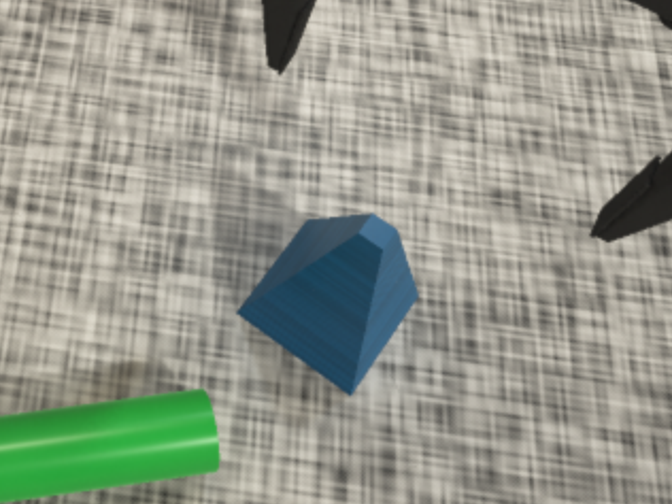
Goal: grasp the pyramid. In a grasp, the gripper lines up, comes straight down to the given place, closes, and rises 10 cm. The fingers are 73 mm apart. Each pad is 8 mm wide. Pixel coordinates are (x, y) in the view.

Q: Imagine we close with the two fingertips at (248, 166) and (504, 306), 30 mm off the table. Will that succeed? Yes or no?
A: Yes
